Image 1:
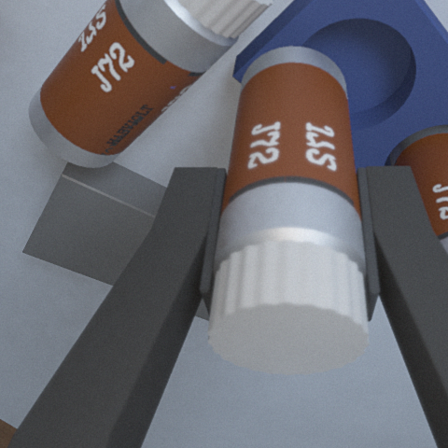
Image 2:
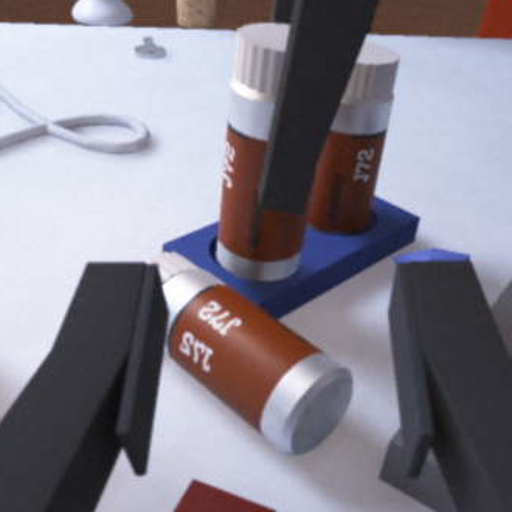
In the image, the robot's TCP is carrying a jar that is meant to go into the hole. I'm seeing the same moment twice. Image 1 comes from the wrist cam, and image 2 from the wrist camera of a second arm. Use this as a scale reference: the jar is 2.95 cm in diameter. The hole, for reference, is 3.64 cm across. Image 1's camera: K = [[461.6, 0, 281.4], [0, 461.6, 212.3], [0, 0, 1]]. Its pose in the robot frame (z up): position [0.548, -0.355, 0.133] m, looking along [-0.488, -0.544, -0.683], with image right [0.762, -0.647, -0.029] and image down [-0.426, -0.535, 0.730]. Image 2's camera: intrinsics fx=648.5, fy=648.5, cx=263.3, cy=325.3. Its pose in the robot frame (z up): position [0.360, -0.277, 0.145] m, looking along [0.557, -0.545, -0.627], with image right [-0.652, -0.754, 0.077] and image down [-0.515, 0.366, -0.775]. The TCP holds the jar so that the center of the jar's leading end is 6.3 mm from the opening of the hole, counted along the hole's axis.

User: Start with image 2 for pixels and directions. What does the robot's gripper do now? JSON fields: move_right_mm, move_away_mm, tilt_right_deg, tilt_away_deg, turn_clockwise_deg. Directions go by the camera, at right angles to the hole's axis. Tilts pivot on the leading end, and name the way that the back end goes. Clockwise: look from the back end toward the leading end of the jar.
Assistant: {"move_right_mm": -0.8, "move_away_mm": 16.9, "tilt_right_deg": -2, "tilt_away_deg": 0, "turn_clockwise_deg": 0}
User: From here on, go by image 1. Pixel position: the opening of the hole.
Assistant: (352, 80)
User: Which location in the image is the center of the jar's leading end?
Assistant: (293, 91)
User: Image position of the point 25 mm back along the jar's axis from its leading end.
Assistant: (292, 150)
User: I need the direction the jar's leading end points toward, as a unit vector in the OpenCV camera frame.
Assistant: [0.03, -0.75, 0.66]
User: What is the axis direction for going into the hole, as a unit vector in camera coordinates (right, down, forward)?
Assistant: [0.03, -0.73, 0.68]
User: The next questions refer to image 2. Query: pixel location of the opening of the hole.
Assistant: (256, 250)
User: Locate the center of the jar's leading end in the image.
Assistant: (257, 261)
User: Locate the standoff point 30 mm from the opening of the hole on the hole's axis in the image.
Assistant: (262, 178)
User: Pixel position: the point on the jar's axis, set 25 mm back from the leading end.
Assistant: (265, 198)
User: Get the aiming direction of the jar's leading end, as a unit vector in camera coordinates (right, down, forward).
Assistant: [-0.11, 0.77, 0.62]
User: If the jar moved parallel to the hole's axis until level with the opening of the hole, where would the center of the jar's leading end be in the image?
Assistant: (256, 275)
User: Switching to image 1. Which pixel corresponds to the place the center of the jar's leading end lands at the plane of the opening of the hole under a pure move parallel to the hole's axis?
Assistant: (293, 79)
